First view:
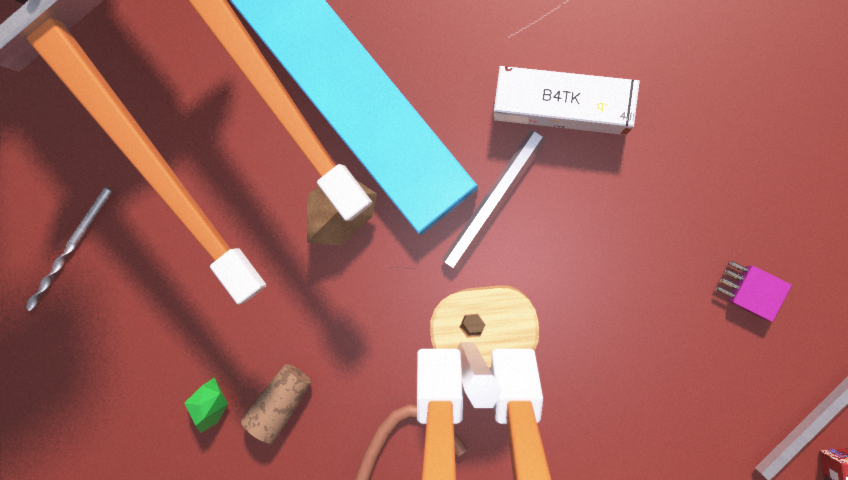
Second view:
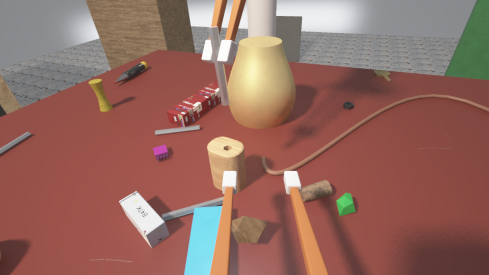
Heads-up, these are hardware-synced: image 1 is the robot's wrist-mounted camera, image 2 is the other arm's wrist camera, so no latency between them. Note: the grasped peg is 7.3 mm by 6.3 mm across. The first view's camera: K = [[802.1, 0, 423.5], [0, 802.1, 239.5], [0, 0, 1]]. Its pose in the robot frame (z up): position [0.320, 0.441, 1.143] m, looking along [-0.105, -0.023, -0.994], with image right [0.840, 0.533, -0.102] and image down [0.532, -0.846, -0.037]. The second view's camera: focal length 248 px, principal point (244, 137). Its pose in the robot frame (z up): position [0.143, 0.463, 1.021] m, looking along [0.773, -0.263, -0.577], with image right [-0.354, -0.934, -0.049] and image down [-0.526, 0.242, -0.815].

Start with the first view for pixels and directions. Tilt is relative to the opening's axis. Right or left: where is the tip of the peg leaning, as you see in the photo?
left

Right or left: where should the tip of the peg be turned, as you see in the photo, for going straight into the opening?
right

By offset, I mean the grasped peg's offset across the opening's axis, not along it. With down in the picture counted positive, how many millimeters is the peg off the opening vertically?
4.3 mm

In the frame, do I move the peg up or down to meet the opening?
up

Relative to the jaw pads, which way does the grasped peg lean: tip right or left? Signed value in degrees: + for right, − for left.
0

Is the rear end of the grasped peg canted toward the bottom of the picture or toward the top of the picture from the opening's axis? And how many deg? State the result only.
down, 1°

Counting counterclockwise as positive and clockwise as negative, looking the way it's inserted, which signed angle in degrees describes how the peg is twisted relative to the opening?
-6°

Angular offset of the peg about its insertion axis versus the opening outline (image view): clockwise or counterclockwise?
clockwise

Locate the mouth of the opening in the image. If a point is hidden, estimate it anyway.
(472, 326)

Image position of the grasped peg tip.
(467, 353)

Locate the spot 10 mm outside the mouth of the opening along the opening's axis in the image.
(471, 328)

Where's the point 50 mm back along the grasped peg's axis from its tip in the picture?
(480, 383)

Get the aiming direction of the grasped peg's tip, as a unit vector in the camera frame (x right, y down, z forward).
[0.00, 0.02, 1.00]

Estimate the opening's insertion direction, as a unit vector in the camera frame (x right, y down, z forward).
[0.10, 0.04, 0.99]

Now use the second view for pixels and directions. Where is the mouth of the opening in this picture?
(227, 147)

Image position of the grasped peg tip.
(226, 103)

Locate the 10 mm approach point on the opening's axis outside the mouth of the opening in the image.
(226, 138)

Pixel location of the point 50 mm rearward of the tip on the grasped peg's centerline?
(215, 41)

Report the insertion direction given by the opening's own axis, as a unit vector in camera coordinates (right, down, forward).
[0.05, 0.82, 0.58]

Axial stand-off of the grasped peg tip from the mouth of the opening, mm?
43.4 mm

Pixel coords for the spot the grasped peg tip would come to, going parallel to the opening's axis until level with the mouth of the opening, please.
(230, 145)

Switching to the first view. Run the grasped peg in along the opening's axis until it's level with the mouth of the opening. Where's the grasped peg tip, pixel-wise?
(473, 339)
